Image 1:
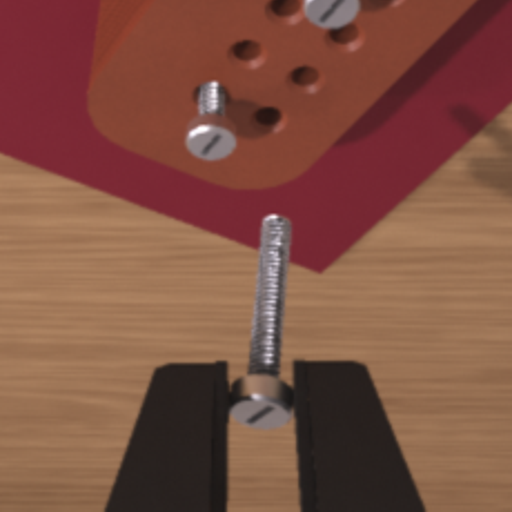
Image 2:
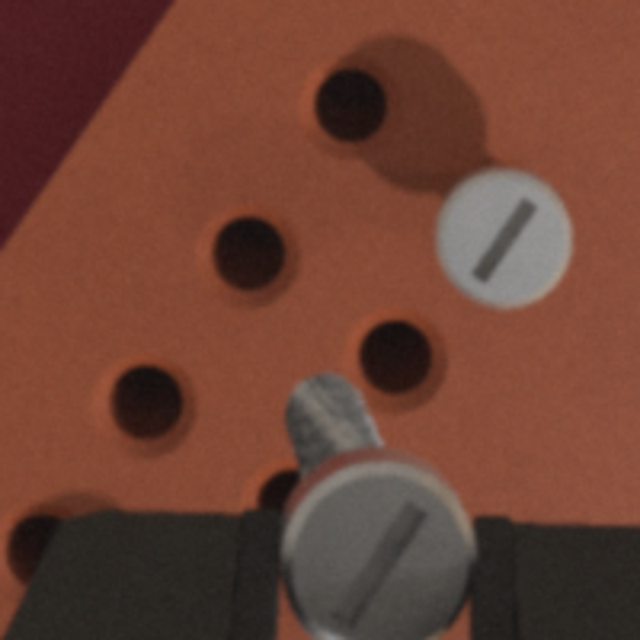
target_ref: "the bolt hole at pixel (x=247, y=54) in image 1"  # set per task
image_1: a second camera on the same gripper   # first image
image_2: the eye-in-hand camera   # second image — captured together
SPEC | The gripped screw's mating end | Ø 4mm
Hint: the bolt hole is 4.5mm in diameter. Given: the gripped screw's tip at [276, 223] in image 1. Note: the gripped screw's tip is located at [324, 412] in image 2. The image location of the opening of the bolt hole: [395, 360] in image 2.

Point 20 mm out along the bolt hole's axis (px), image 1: [249, 154]
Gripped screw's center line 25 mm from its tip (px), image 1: [261, 397]
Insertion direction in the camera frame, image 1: [0.00, -0.64, 0.77]
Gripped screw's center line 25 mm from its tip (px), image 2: [374, 550]
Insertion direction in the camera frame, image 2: [0.01, 0.06, 1.00]
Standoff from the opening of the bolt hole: 29.2 mm
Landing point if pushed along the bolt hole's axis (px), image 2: [337, 296]
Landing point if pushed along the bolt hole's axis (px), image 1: [270, 71]
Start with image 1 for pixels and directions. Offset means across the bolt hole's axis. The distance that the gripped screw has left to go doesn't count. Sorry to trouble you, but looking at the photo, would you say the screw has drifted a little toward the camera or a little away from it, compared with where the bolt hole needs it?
away
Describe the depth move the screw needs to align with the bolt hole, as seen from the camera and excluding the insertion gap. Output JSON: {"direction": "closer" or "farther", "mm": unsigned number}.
{"direction": "closer", "mm": 3.7}
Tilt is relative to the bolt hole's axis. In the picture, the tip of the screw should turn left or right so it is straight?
left
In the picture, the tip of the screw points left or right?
right
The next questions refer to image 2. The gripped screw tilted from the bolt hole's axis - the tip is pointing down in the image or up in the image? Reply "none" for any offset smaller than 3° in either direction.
none
